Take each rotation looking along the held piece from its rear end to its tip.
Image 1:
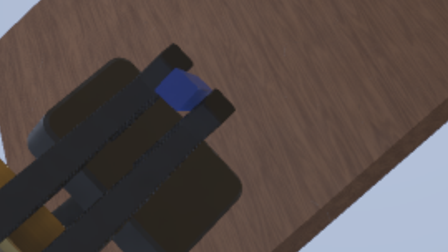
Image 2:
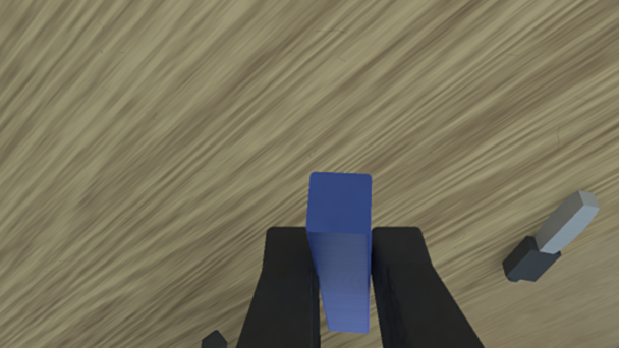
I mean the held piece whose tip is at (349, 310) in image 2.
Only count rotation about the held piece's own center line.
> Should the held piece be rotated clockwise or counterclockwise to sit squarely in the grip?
Counterclockwise

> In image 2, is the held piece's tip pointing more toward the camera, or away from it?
Away

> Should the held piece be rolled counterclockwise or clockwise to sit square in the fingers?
Counterclockwise
